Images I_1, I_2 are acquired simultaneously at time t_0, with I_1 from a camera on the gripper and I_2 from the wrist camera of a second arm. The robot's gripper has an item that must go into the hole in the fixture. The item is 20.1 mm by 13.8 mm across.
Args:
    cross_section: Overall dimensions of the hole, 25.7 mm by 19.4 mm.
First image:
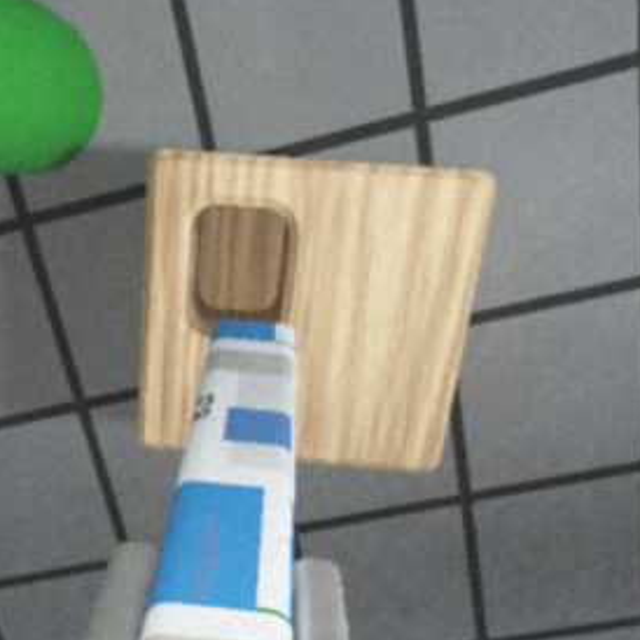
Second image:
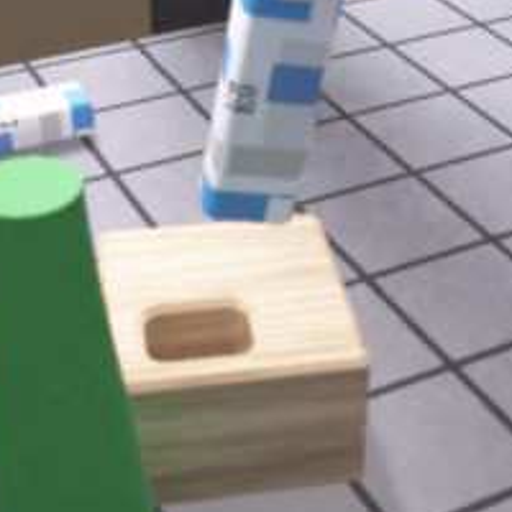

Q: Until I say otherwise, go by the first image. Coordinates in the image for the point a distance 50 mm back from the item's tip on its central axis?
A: [228, 556]
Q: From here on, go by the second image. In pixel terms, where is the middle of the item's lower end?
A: [244, 208]
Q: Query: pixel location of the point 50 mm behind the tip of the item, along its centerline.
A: [287, 5]
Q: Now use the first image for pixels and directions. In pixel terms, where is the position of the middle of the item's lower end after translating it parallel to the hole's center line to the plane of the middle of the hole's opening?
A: [252, 339]
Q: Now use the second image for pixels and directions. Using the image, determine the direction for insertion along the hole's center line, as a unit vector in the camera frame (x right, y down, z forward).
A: [0.00, 0.82, 0.57]
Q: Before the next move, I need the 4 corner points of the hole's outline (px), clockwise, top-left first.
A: [140, 309], [245, 299], [257, 348], [147, 360]
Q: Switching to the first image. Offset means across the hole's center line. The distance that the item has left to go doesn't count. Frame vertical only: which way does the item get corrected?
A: Toward the top
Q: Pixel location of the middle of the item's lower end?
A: [249, 376]
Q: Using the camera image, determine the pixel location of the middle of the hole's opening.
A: [236, 275]
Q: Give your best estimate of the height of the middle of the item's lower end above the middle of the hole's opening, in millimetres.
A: 29.9 mm
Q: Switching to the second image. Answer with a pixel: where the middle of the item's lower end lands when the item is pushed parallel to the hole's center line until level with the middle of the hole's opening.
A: [246, 312]
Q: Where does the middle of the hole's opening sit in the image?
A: [197, 328]
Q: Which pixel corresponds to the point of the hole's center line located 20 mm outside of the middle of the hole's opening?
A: [194, 259]
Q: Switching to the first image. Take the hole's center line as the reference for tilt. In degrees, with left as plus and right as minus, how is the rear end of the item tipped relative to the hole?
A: +2°
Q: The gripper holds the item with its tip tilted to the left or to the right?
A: The tip is tilted to the right.
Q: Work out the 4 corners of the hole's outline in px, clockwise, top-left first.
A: [191, 202], [293, 209], [278, 344], [183, 337]
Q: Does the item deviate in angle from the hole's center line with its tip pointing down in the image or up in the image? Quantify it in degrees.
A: up, 11°
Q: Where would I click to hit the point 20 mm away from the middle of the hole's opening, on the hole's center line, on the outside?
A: [232, 291]
